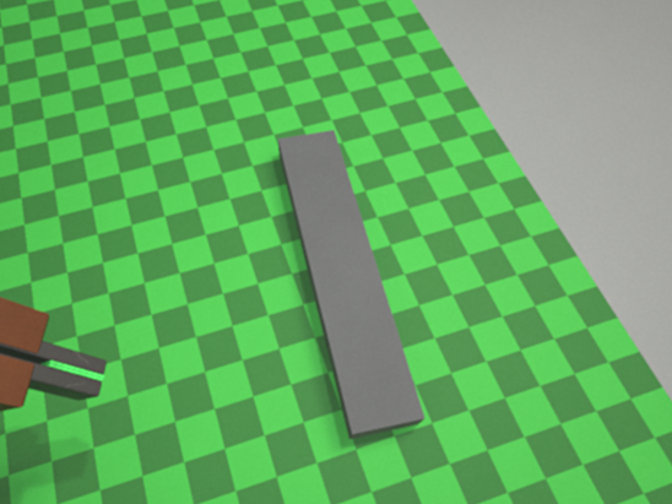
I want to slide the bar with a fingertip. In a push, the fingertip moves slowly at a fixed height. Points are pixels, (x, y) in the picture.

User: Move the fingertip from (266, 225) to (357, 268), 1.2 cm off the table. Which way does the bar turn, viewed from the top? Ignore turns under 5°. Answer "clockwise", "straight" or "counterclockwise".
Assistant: clockwise
